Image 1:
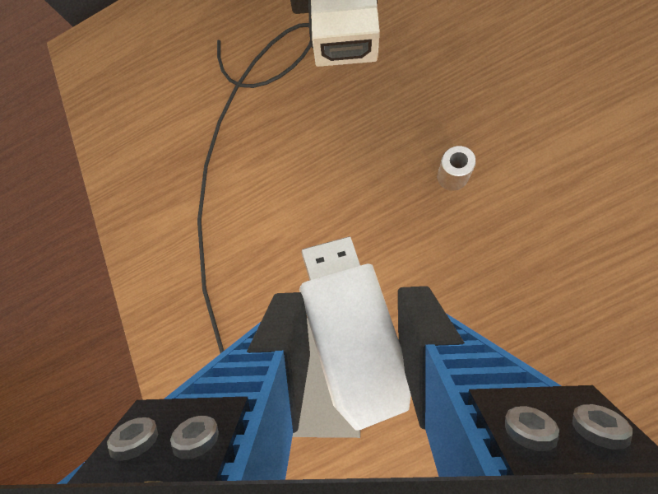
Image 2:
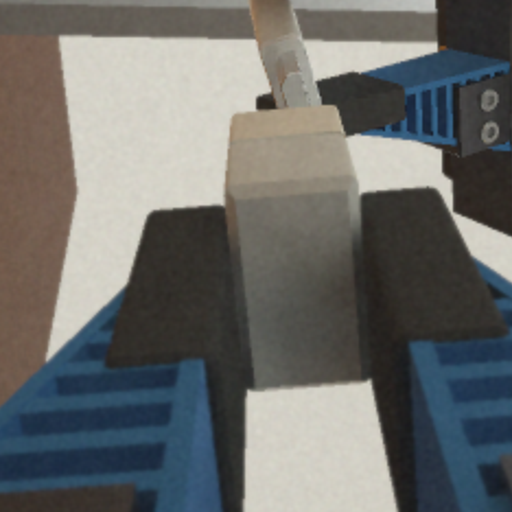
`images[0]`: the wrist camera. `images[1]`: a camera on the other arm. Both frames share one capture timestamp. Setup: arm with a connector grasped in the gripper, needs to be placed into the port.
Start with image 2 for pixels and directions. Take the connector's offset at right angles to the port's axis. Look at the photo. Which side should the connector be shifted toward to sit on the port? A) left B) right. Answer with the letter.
A

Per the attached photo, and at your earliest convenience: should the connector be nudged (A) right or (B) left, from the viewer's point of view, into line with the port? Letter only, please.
B

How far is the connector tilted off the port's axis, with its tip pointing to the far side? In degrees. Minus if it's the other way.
15

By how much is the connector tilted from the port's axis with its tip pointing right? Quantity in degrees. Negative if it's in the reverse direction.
4

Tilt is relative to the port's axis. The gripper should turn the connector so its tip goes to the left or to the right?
So the tip goes to the left.

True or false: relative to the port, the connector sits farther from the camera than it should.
True

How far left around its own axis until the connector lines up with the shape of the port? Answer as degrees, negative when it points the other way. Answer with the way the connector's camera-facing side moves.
-12

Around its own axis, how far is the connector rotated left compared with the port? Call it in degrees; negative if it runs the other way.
12
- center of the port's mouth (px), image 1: [346, 50]
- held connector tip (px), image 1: [325, 244]
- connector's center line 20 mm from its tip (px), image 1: [347, 314]
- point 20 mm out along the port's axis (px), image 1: [349, 100]
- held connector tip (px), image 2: [297, 104]
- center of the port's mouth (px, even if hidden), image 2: [291, 195]
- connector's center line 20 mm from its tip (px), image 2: [285, 55]
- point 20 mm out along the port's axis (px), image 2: [286, 141]
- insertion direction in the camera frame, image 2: [-0.01, 0.28, -0.96]
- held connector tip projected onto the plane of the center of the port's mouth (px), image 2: [320, 265]
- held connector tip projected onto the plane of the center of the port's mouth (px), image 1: [317, 46]
